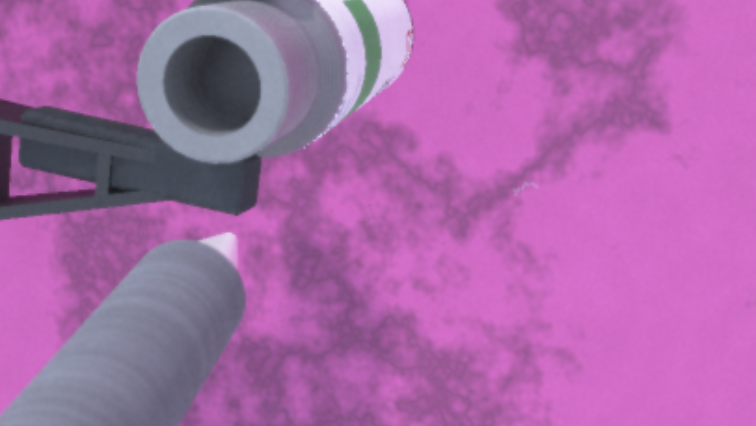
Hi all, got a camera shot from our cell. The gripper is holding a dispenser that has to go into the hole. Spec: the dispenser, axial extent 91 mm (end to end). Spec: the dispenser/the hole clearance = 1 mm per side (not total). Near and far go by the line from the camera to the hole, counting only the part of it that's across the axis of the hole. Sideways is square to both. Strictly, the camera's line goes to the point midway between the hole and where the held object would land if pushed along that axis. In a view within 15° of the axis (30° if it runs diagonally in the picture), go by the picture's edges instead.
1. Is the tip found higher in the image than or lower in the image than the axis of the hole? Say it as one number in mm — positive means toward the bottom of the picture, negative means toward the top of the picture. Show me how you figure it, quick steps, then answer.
Tip at (229, 240), hole at (212, 86)
Gap along the axis ≈ 12.3 mm
Pushed straight in, it lands at (252, 221)
Its miss has a component of 136.2 px toward the bottom of the picture
Scale that way ≈ 8.82 px/mm
Offset = 136.2 / 8.82 = 15.4 mm
Answer: 15.4
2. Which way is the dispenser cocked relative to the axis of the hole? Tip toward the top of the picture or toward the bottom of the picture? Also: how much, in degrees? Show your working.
Tip at (229, 240)
50 mm back along its center line: (105, 407)
If it were straight, that would be at (86, 361)
The difference has a component of 50.3 px toward the bottom of the picture
At about 12.77 px/mm, that's 50.3 / 12.77 = 3.9 mm
Its rear end leans asin(3.9 / 50) = 4° that way, so its tip points toward the top of the picture
Answer: Up, 4 degrees
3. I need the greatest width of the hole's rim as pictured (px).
104 px
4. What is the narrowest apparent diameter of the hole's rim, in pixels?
95 px
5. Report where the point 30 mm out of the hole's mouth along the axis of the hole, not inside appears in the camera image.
(138, 114)
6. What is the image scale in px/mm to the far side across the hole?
8.3
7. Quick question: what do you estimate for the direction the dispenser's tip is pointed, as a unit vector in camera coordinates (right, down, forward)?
[0.01, -0.41, 0.91]
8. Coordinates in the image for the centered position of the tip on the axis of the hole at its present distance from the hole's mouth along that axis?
(185, 96)
